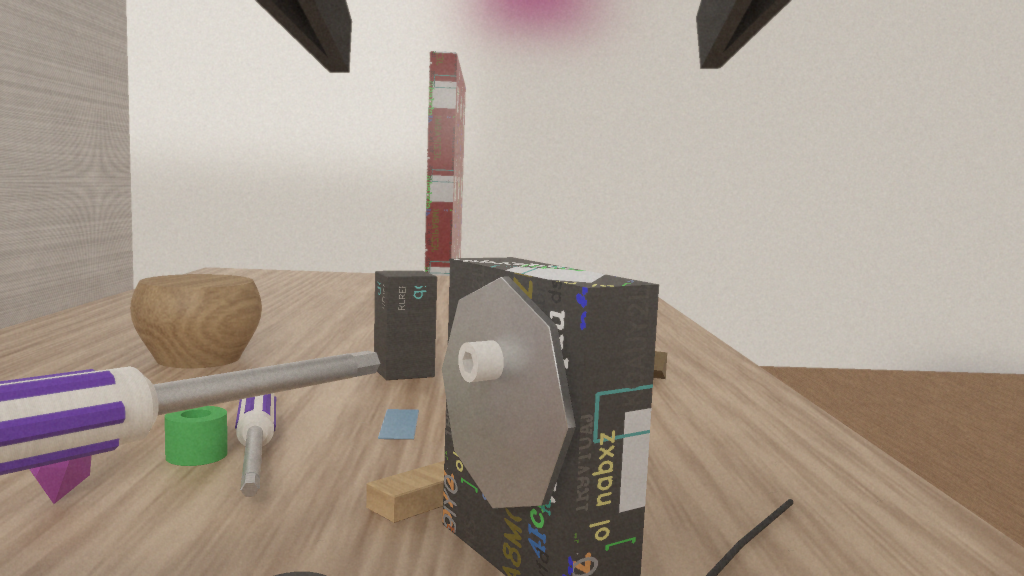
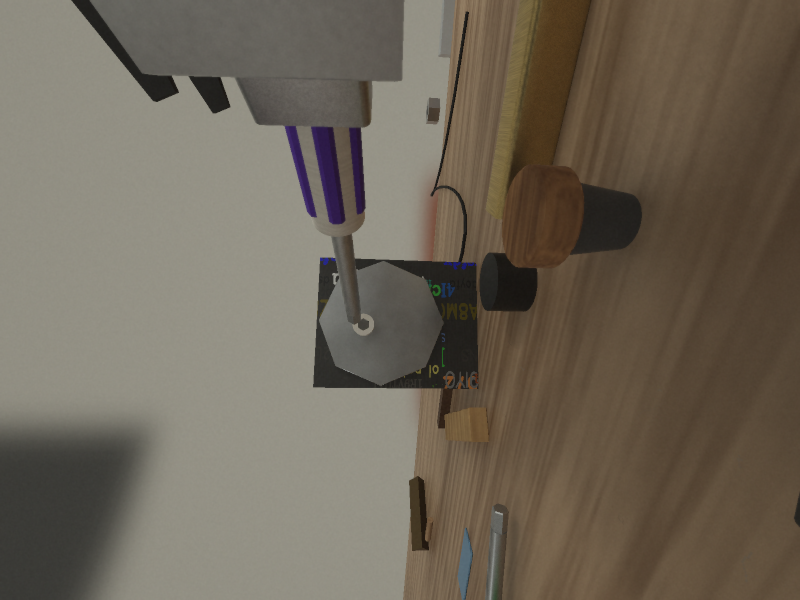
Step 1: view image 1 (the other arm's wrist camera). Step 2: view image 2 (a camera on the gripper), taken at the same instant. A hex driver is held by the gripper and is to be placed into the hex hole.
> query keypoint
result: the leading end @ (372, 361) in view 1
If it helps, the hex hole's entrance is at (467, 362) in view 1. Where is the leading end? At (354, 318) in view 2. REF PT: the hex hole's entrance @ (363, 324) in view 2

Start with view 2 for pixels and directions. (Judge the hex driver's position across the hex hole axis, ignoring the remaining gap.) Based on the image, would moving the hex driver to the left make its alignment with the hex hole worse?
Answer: Yes
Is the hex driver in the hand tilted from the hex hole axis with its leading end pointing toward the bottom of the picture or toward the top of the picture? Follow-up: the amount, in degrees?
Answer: down, 21°
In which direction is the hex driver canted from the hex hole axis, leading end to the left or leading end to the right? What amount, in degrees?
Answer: right, 1°
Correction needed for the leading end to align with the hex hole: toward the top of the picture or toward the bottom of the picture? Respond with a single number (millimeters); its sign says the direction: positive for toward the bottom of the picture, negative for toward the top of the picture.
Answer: 0.1
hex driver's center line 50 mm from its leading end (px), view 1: (235, 385)
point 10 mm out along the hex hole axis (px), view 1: (441, 365)
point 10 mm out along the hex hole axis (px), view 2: (362, 323)
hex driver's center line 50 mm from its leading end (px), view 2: (346, 264)
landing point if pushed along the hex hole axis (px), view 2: (357, 324)
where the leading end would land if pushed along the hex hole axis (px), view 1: (468, 352)
